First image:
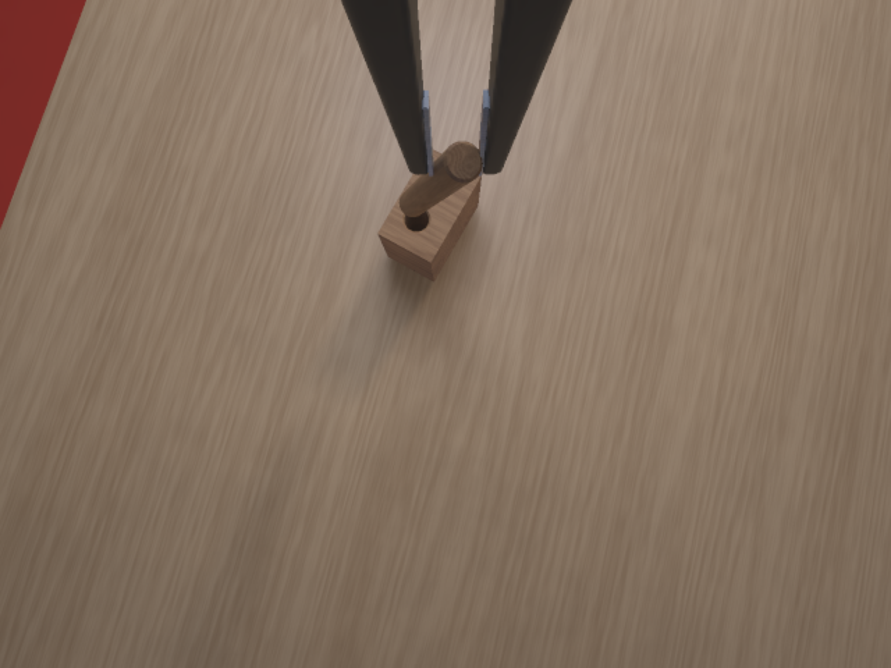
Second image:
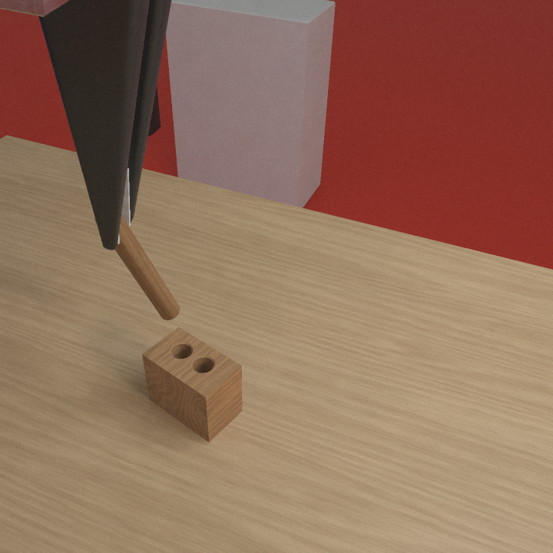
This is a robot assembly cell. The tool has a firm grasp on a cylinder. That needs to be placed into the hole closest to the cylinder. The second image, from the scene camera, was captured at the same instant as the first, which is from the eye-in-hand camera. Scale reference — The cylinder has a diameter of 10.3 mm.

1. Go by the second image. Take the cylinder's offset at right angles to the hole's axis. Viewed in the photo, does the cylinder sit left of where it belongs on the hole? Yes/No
Yes

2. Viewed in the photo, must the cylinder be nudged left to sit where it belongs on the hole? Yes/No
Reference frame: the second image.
No

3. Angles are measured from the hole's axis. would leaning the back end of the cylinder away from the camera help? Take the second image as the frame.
yes

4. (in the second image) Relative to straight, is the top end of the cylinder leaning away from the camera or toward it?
It leans 10 degrees toward the camera.

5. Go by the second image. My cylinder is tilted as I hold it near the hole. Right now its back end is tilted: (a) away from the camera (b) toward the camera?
b

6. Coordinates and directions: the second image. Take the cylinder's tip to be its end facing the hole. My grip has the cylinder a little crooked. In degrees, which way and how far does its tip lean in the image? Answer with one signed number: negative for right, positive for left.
-17°

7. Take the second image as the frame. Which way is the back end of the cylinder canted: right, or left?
It's canted left.

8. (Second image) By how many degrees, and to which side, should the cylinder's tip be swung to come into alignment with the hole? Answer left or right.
17 degrees, left

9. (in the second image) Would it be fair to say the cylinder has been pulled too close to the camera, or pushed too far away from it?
pushed

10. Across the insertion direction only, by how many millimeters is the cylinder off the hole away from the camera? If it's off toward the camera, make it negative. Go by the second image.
+1.0 mm

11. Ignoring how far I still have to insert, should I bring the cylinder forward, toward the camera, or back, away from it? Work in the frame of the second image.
I should bring it forward.
